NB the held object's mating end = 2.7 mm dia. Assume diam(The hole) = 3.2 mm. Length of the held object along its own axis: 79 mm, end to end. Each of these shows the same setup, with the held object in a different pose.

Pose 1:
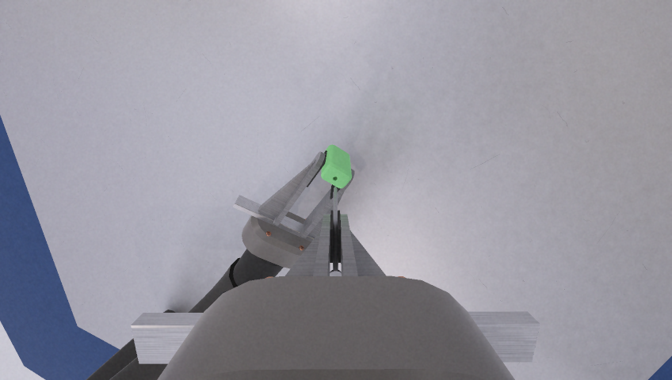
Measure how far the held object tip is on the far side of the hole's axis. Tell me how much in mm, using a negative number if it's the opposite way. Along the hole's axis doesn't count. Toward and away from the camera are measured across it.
0.0

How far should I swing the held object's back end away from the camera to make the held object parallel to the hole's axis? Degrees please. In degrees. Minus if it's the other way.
0

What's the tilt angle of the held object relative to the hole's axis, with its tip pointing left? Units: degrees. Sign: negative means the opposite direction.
0
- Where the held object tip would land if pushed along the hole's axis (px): (335, 178)

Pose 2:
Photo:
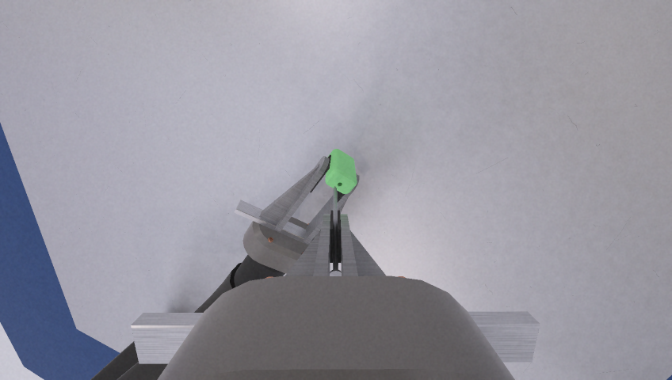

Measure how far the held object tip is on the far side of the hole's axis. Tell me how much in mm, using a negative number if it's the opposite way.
-0.1

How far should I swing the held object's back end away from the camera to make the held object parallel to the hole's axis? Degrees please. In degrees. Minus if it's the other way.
0

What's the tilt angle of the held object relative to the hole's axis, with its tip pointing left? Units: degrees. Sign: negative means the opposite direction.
0
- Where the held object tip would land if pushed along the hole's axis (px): (335, 184)

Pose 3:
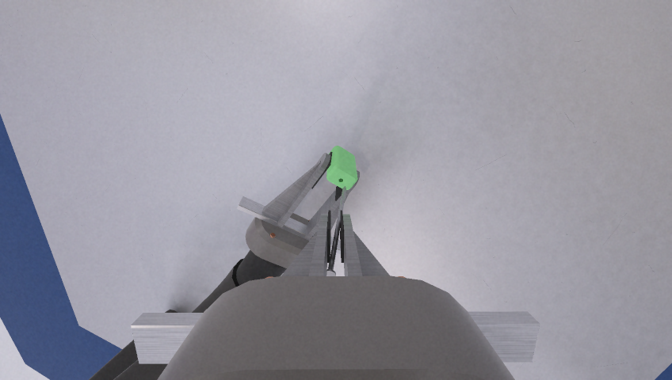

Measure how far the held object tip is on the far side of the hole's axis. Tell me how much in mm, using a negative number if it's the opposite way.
0.0

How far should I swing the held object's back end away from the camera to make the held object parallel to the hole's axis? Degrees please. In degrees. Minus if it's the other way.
0

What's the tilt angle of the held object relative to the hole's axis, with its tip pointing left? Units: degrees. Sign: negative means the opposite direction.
-7
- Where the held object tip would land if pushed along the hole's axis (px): (344, 180)

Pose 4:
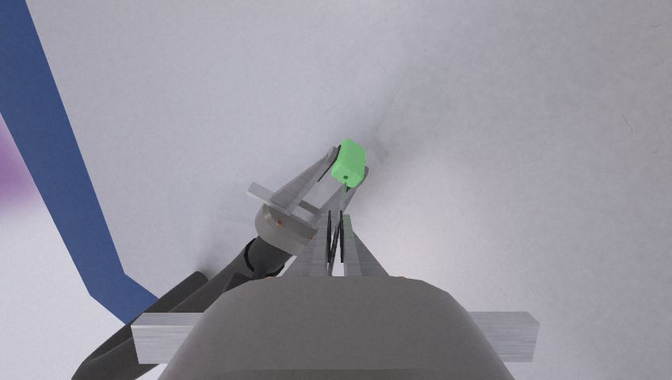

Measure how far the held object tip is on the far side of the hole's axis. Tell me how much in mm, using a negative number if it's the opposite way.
2.9

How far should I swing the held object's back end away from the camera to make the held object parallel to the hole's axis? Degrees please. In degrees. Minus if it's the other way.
0

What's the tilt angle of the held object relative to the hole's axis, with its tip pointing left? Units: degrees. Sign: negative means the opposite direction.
0
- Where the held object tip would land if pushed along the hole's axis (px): (345, 181)

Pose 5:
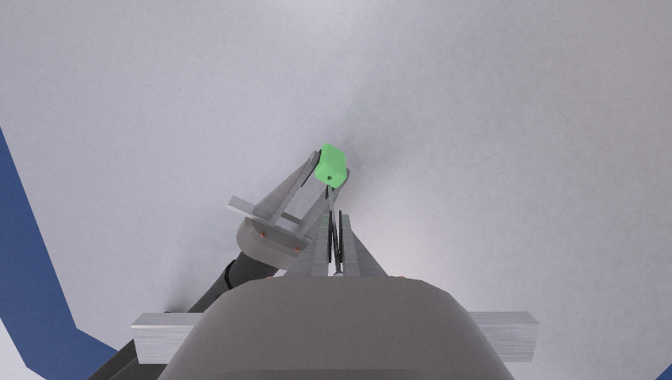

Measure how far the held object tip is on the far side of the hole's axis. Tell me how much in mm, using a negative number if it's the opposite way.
1.6

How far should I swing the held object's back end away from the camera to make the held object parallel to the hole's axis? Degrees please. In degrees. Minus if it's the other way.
-2

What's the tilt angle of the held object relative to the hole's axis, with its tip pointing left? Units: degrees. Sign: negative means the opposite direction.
4
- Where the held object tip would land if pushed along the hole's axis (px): (329, 180)

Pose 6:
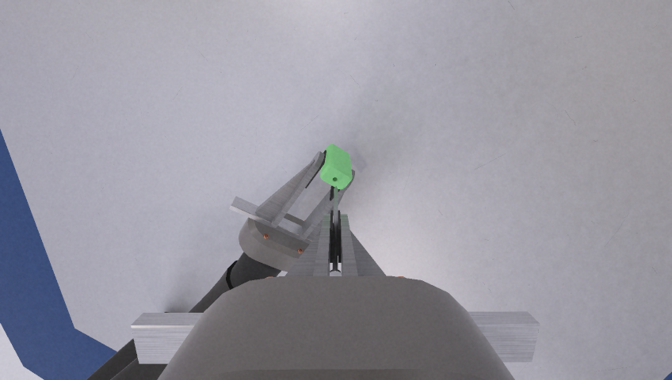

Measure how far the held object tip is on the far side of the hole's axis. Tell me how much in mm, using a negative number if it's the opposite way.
3.9

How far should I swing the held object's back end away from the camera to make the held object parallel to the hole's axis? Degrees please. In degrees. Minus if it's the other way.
0

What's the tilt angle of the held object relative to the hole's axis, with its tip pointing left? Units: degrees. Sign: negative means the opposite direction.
0
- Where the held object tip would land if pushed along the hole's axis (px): (336, 184)

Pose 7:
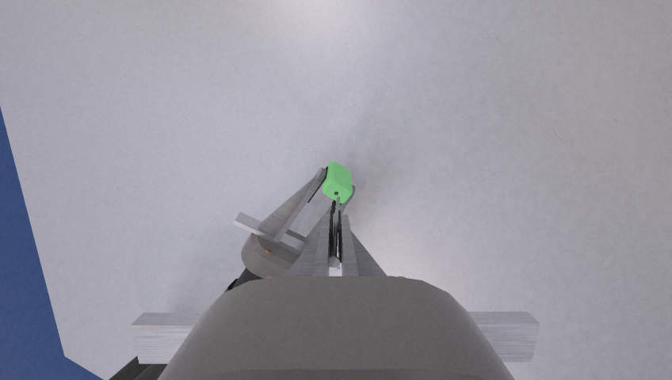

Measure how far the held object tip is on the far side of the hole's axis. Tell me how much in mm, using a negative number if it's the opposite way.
-0.7

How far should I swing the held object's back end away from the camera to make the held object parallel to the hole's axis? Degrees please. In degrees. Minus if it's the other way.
7

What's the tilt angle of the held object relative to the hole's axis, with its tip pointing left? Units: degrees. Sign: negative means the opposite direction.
-2
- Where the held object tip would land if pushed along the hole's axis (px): (338, 192)

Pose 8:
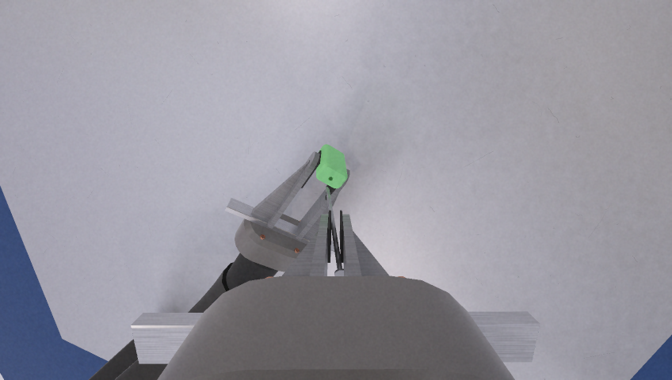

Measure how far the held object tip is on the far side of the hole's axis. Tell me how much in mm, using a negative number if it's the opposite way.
2.5

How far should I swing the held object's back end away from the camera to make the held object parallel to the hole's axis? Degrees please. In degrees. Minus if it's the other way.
0

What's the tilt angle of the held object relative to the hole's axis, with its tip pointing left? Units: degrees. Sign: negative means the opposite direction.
4
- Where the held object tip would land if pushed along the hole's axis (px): (326, 182)
